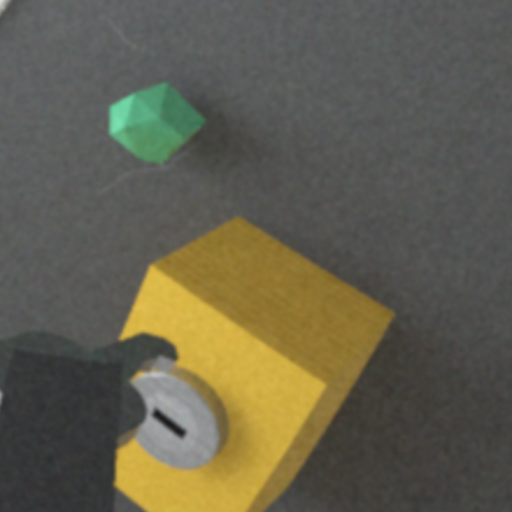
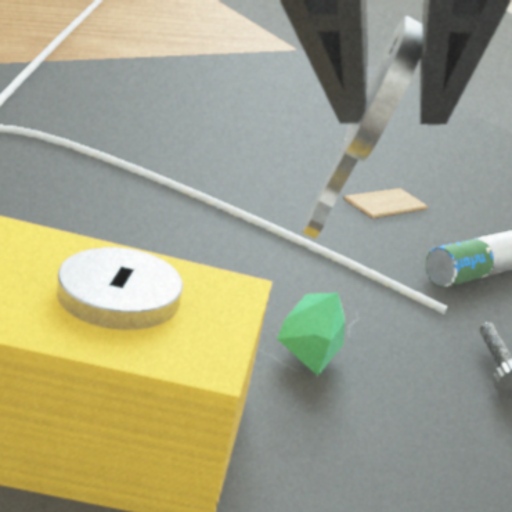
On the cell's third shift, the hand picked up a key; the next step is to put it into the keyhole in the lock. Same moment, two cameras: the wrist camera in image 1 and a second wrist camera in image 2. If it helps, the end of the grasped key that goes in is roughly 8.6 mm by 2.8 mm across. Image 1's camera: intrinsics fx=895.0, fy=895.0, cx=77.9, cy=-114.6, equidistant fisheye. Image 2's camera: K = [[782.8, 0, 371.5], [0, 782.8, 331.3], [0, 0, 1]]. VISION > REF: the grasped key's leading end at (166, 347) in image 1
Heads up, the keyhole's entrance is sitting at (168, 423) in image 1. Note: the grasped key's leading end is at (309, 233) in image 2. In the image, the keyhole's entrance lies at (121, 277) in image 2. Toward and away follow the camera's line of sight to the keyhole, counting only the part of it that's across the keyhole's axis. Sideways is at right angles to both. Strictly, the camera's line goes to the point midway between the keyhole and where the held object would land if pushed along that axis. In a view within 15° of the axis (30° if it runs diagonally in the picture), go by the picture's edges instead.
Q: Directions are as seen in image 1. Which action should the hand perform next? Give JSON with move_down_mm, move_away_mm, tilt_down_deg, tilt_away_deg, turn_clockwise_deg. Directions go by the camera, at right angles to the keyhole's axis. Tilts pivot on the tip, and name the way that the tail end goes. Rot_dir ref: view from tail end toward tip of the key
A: {"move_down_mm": 12.4, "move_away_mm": 32.0, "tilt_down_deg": 4, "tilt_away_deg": 12, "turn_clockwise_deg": 0}
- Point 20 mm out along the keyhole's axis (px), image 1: (108, 466)
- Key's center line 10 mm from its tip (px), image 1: (136, 361)
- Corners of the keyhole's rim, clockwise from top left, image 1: (155, 406), (187, 430), (182, 440), (150, 415)
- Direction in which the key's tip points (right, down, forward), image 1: [0.58, 0.20, 0.79]
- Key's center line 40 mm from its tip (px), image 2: (408, 41)
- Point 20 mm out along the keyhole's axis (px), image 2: (131, 186)
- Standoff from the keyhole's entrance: 1.95 cm
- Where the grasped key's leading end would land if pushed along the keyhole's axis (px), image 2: (289, 316)
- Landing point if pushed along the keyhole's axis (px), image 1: (226, 307)
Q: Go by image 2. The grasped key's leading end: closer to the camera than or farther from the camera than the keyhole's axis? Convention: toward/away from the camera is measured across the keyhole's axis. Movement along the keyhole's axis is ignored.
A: Closer
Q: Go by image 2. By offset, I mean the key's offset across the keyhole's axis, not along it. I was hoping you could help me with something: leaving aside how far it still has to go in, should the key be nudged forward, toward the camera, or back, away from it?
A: back
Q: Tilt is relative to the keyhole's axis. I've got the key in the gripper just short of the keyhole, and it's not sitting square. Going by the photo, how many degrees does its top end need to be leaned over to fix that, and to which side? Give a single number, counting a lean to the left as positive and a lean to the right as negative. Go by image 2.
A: 12.3°
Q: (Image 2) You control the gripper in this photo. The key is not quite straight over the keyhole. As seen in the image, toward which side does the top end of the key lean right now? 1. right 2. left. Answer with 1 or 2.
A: 1
